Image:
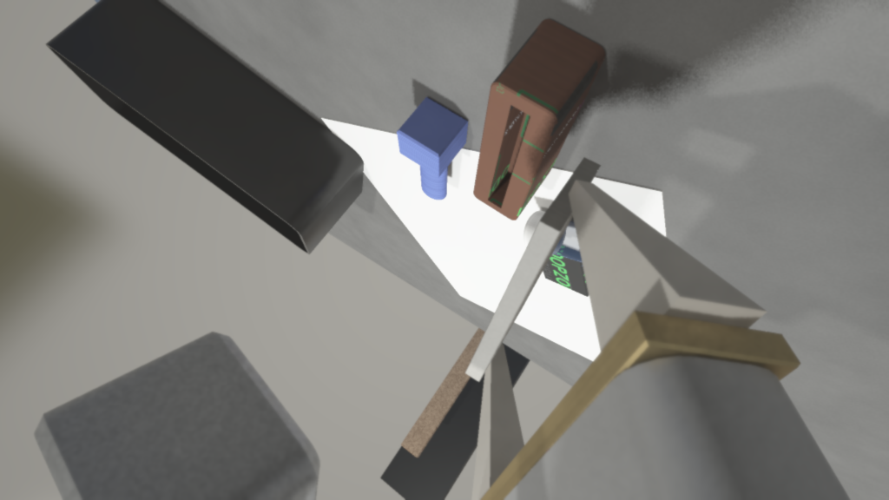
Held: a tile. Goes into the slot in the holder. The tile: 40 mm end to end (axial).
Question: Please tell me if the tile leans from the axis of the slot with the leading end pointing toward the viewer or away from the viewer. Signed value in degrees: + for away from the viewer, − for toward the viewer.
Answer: +30
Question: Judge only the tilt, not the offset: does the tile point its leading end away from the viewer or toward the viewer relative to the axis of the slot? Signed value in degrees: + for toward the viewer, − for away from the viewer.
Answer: -30
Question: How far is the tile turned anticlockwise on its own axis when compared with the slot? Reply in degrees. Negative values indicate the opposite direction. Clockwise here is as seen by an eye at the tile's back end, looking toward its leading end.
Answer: +4
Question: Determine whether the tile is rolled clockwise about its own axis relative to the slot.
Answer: No
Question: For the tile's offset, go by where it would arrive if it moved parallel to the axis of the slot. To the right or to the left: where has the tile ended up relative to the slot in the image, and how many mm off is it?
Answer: To the right, 28.5 mm
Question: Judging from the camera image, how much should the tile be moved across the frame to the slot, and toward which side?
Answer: 28.5 mm toward the left
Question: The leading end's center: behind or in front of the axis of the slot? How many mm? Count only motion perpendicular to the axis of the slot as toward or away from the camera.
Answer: 9.2 mm in front
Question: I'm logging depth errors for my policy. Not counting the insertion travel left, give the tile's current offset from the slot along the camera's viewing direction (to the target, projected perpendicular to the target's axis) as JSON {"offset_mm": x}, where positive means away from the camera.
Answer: {"offset_mm": -9.2}
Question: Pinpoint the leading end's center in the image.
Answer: (549, 243)
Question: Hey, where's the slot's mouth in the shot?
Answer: (505, 166)
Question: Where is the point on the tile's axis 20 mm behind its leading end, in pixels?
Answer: (528, 275)
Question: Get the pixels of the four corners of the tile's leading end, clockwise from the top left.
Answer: (584, 156), (601, 164), (522, 308), (510, 301)
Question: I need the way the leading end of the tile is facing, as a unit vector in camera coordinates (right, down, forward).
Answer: [0.48, -0.51, 0.71]
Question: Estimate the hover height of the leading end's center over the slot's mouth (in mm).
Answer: 19.9
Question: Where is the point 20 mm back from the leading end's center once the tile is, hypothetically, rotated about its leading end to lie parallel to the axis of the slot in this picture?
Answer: (518, 290)
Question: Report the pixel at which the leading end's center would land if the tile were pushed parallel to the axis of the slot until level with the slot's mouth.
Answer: (577, 199)
